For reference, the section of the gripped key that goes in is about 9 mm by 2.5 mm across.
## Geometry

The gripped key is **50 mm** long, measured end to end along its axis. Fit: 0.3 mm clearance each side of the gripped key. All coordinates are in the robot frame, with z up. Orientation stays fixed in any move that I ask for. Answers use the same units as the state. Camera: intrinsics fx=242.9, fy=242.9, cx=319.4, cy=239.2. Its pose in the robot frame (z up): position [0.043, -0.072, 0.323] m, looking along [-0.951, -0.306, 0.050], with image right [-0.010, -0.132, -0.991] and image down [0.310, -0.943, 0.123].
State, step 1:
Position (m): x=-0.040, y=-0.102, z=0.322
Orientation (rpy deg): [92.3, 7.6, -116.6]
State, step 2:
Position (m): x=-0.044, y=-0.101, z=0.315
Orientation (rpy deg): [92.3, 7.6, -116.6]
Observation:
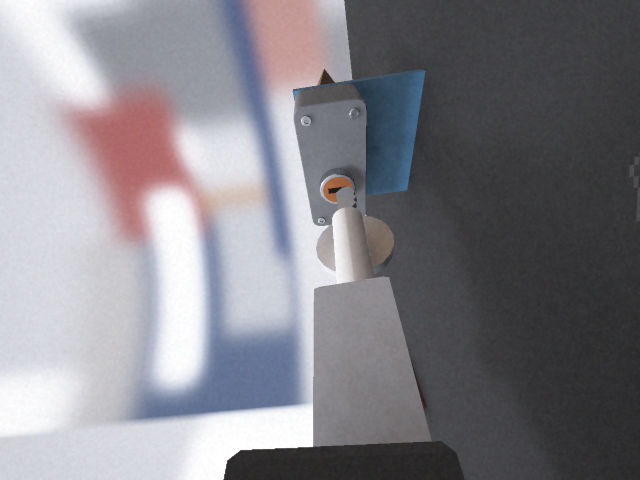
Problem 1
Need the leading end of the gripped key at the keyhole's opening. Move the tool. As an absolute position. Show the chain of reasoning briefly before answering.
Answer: Now at x=-0.044, y=-0.101, z=0.315
Move by x=-0.009, y=-0.001, z=0.003
x: -0.044 - 0.009 = -0.053
y: -0.101 - 0.001 = -0.102
z: 0.315 + 0.003 = 0.318
Answer: x=-0.053, y=-0.102, z=0.318
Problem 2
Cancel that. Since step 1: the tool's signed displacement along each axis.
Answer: x=-0.004, y=0.001, z=-0.007
